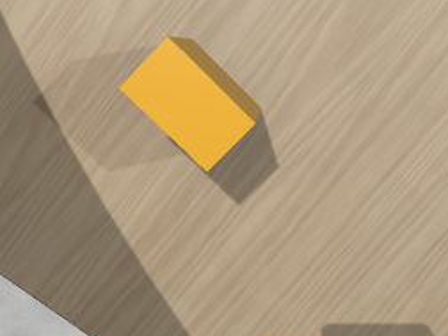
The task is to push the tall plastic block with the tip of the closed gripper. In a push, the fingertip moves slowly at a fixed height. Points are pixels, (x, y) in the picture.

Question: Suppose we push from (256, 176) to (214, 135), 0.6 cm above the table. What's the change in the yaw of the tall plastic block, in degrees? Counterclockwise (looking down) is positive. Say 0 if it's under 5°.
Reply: -33
